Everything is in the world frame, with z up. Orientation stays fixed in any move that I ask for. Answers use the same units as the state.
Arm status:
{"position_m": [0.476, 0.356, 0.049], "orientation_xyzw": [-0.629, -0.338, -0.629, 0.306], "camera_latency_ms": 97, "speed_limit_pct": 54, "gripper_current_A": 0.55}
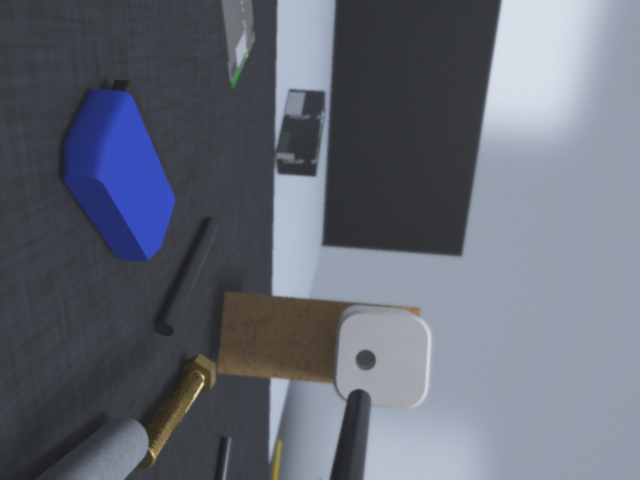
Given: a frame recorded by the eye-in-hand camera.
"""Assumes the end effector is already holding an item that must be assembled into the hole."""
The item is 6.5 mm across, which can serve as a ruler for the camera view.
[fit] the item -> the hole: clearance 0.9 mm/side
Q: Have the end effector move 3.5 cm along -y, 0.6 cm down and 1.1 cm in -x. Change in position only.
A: [-0.011, -0.035, -0.006]
